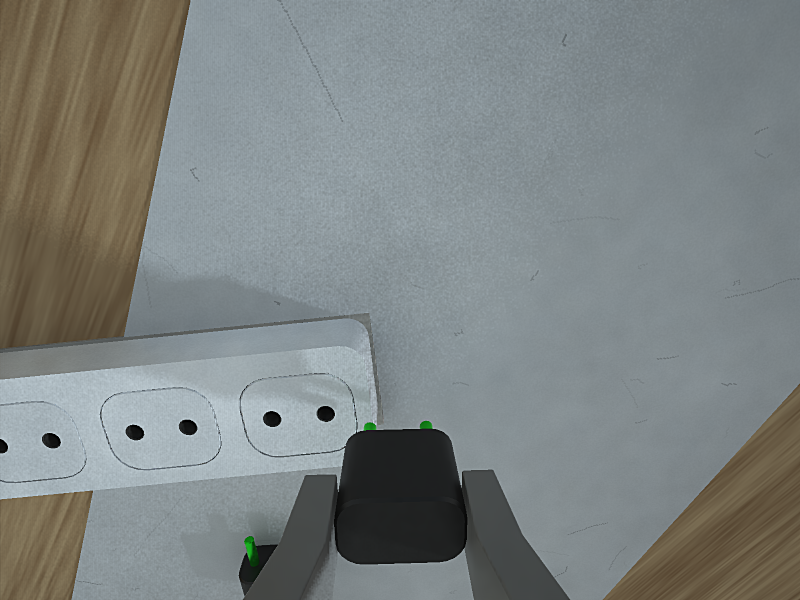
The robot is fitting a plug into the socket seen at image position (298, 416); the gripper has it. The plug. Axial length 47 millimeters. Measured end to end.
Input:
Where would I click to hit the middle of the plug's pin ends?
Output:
(398, 426)
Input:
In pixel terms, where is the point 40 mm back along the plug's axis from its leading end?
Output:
(400, 513)
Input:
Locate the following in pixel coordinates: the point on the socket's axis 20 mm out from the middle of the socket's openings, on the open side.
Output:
(286, 451)
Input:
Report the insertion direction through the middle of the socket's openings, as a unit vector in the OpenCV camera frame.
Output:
[-0.02, -0.31, 0.95]
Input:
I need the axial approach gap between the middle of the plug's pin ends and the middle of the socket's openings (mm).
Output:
6 mm
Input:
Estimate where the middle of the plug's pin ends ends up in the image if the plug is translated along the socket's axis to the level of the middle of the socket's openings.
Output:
(397, 415)
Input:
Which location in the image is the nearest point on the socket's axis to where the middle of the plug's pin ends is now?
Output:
(295, 427)
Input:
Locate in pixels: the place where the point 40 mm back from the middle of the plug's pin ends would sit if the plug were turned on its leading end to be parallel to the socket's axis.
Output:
(400, 514)
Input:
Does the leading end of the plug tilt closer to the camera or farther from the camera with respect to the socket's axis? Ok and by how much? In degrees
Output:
0°
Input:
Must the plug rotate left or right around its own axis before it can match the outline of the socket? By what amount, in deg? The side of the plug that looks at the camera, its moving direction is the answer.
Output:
Left, 5°
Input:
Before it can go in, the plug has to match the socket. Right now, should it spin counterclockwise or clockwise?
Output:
counterclockwise
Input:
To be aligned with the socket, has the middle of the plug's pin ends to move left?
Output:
Yes
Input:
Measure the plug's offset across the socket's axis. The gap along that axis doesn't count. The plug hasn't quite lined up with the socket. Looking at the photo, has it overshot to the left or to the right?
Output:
It has overshot to the right.
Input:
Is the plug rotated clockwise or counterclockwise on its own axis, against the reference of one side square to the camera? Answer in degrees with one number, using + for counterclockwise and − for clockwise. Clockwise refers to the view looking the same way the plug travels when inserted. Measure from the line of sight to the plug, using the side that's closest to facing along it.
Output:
0
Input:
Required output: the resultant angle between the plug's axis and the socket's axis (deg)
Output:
0°
